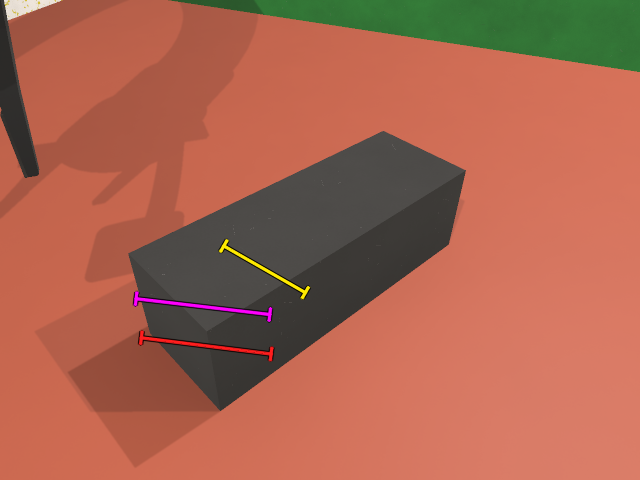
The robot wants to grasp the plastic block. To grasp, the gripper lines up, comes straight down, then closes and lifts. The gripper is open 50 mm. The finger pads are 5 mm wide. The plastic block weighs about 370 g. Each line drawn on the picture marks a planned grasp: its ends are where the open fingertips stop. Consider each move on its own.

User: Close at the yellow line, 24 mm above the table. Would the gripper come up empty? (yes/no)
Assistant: yes

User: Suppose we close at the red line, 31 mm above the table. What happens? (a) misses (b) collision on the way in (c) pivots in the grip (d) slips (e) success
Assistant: d
